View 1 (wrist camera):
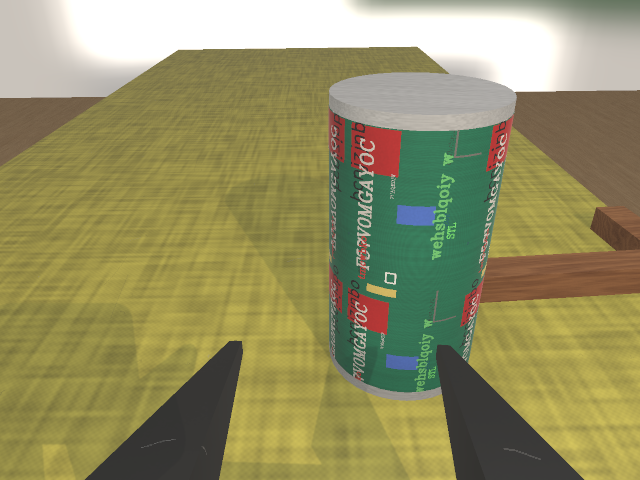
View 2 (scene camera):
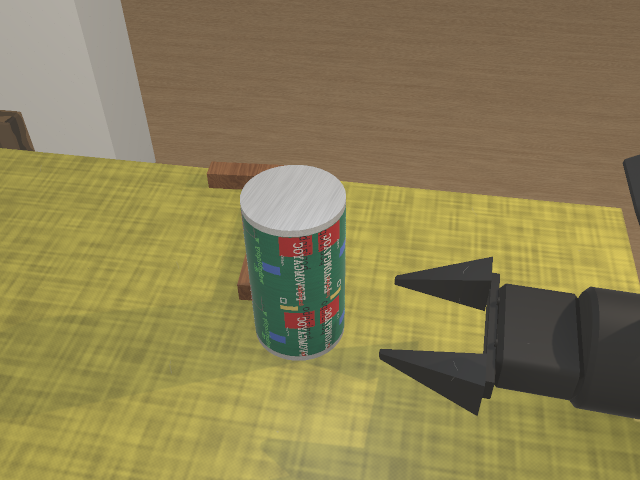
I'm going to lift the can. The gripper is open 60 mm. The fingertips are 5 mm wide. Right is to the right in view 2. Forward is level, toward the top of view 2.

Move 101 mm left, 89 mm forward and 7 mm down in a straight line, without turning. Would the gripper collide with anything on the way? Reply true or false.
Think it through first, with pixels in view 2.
Path of the gripper's tip: (387, 314) to (241, 232)
Height above the table: 59 mm to 51 mm
After 61 mm, a finger hits the can at (305, 308).
Answer: true
